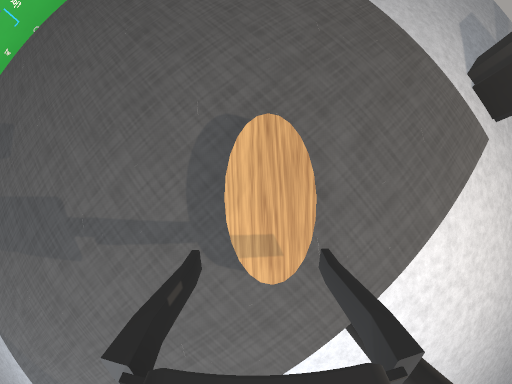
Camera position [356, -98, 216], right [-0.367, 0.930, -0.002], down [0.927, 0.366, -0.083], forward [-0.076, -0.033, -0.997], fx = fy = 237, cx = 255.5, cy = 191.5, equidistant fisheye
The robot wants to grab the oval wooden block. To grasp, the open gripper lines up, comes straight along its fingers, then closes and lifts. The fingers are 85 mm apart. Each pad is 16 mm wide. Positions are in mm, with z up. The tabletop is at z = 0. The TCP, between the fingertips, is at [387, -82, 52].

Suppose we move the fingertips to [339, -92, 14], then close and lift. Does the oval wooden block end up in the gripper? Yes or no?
Yes
